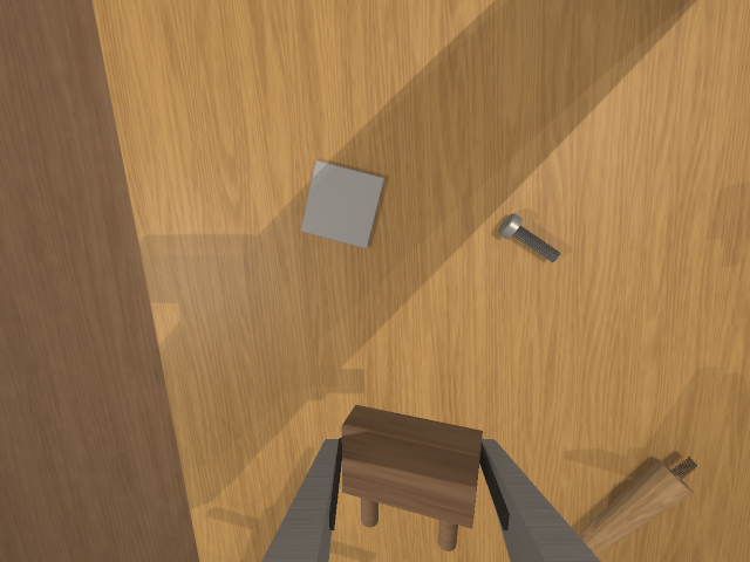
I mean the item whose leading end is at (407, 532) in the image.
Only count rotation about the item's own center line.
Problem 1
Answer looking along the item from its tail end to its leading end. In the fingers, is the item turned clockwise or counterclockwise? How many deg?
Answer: clockwise, 18°
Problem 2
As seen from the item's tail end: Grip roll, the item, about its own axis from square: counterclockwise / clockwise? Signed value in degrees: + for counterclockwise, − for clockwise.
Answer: -18
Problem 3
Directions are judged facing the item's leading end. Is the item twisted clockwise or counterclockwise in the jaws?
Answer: counterclockwise
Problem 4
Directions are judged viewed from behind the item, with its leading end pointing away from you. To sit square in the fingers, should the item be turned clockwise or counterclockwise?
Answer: counterclockwise
